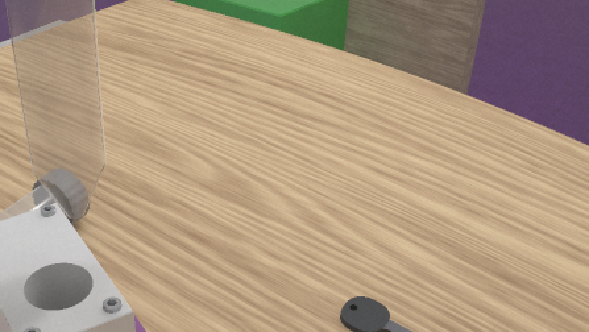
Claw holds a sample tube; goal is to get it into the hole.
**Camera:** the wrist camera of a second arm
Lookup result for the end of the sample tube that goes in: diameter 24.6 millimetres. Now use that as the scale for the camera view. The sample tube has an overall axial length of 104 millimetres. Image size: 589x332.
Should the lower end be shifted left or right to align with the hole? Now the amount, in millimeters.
left, 10 mm
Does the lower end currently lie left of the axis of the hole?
no
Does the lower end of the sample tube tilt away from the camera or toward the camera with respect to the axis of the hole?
away
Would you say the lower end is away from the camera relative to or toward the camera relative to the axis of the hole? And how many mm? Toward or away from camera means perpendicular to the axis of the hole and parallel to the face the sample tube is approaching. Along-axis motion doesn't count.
away, 10 mm
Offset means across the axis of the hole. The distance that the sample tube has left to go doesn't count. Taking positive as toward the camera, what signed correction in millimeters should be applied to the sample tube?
+10 mm
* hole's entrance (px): [58, 285]
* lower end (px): [75, 213]
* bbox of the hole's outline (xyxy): [23, 263, 93, 310]
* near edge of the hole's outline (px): [61, 309]
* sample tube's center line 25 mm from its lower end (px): [68, 155]
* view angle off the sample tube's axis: 49 degrees
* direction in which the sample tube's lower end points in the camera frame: [-0.02, 0.66, 0.75]
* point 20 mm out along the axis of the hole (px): [50, 241]
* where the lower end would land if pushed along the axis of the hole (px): [82, 263]
